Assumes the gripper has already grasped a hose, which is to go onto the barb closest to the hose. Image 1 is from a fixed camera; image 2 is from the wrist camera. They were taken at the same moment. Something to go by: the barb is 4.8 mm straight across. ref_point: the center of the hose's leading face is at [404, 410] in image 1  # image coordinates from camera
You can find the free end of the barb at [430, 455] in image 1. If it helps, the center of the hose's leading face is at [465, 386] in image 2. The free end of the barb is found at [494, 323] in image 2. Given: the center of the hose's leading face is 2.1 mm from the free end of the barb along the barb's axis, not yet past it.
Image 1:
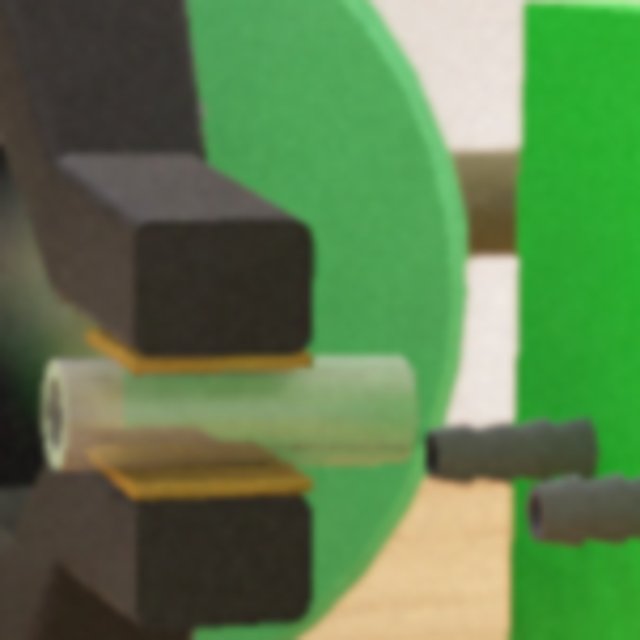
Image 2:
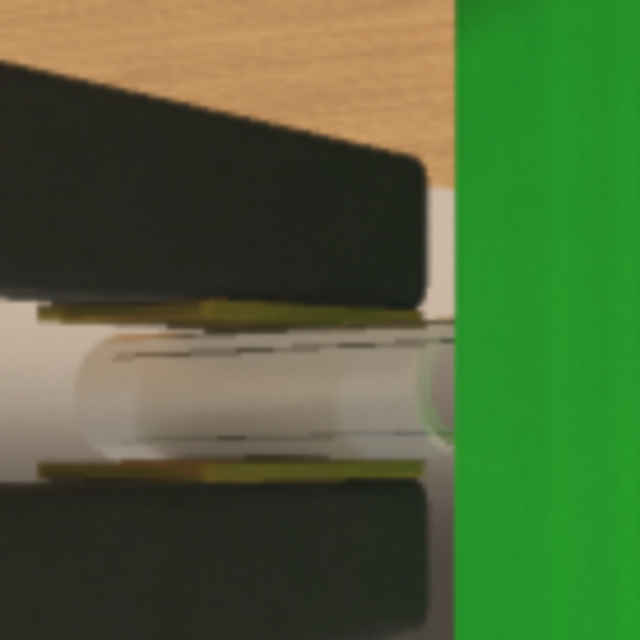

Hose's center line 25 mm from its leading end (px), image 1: [58, 414]
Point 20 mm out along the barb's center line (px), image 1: [159, 465]
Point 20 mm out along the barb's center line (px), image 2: [217, 329]
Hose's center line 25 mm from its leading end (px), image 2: [132, 398]
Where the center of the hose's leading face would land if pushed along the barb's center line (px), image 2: [495, 386]
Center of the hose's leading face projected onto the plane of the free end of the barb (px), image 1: [431, 409]

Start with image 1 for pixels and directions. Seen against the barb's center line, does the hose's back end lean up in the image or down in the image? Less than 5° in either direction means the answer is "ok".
ok

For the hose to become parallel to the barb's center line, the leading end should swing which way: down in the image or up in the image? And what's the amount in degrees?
Up, 1.1°

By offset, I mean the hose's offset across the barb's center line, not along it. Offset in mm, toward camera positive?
0.7 mm
